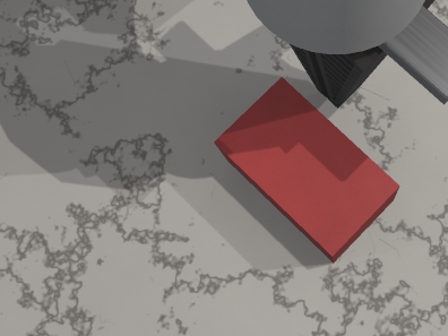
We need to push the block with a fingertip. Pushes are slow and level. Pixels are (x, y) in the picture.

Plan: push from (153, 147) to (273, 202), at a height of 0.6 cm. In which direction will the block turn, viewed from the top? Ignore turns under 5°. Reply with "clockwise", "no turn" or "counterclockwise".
no turn
